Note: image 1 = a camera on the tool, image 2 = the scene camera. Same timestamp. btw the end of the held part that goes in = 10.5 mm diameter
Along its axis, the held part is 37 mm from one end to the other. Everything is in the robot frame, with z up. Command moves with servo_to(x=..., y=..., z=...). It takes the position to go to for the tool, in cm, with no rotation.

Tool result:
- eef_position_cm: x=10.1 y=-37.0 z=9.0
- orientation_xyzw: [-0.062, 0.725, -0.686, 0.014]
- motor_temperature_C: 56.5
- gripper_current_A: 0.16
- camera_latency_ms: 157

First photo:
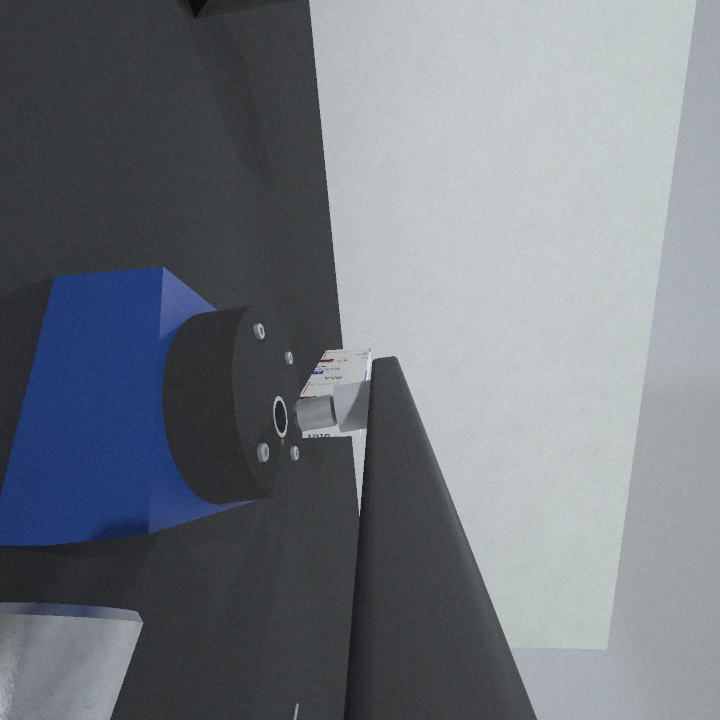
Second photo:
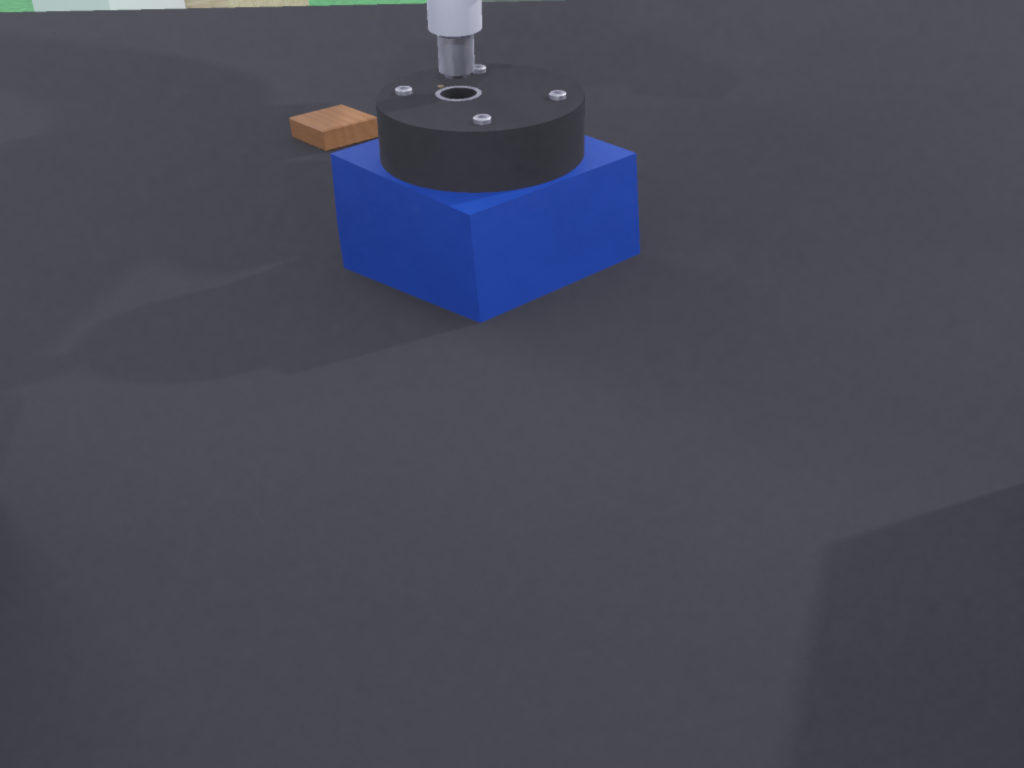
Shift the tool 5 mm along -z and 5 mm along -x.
servo_to(x=9.6, y=-37.0, z=8.5)
